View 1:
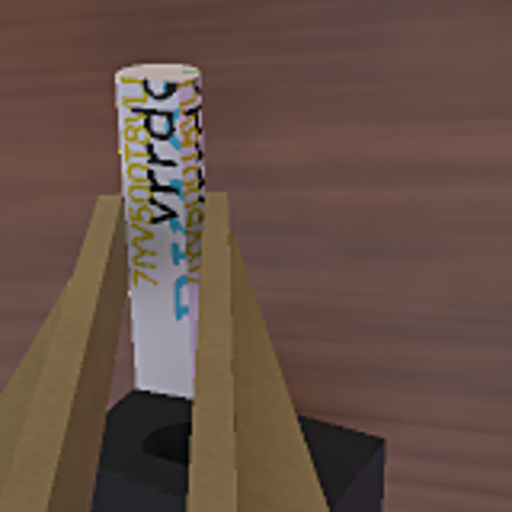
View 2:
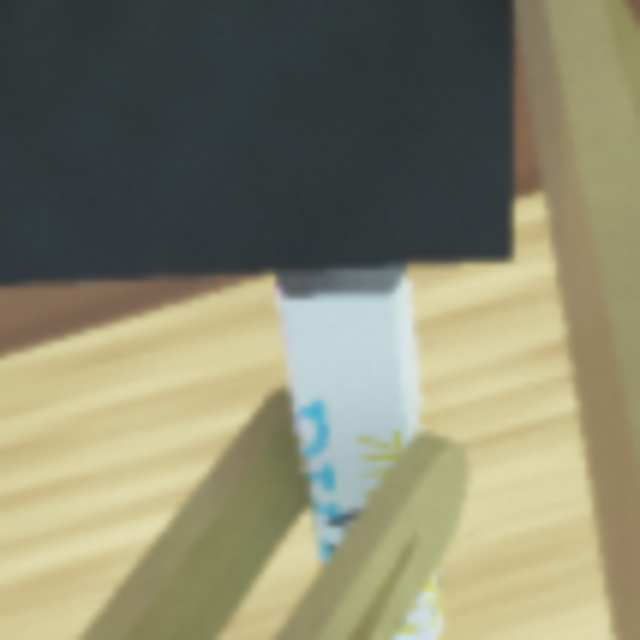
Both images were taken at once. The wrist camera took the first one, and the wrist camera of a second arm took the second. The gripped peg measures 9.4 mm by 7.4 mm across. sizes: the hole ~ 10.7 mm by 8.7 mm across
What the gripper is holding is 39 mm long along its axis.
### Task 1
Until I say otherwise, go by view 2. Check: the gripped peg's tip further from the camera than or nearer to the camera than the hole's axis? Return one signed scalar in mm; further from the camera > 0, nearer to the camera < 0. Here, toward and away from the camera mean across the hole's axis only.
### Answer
1.1
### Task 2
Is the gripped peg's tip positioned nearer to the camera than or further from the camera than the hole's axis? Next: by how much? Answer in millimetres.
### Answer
further, 1.1 mm
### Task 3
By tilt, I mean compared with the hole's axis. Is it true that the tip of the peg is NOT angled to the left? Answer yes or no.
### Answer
no
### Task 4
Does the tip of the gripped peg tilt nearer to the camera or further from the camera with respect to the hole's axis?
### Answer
nearer
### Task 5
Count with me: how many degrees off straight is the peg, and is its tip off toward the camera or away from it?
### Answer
3 degrees, toward the camera.
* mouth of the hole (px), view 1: (183, 446)
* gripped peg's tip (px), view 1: (175, 384)
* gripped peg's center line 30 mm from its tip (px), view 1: (162, 153)
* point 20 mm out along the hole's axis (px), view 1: (178, 306)
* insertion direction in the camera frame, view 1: [-0.05, 0.90, 0.43]
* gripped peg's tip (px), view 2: (340, 270)
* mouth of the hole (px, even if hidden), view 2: (312, 193)
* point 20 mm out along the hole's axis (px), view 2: (323, 406)
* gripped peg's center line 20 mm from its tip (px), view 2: (364, 460)
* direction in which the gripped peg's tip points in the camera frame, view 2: [-0.02, -0.82, -0.57]
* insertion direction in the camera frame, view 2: [0.03, -0.85, -0.52]
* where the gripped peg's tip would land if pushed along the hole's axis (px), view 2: (337, 181)
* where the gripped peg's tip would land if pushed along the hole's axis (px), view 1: (177, 438)
